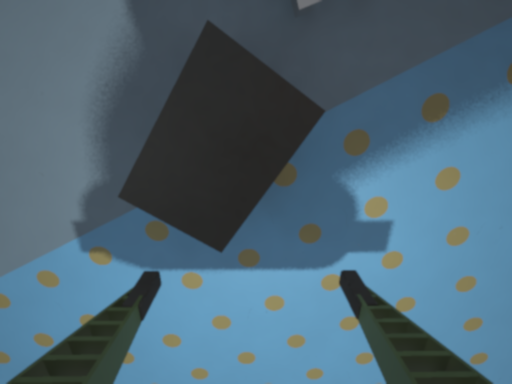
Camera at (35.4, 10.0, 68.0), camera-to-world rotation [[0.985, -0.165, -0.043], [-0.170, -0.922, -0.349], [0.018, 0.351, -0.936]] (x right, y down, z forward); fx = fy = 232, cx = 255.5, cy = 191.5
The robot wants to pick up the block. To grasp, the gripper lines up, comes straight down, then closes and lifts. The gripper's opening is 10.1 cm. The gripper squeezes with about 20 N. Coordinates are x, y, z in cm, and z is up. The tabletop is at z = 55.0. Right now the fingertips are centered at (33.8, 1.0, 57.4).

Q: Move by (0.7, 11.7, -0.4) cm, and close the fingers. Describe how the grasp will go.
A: It slips out as the fingers close.
